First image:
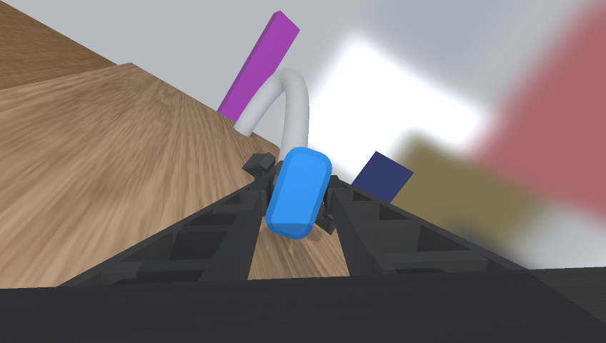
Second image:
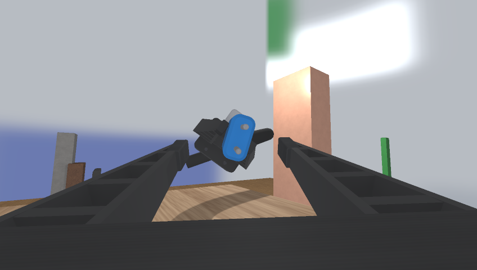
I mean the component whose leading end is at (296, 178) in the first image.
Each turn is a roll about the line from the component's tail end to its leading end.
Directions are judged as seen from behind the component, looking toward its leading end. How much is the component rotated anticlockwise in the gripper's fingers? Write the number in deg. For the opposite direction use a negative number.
-20

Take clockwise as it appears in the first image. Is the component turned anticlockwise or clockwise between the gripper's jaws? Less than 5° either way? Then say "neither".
clockwise
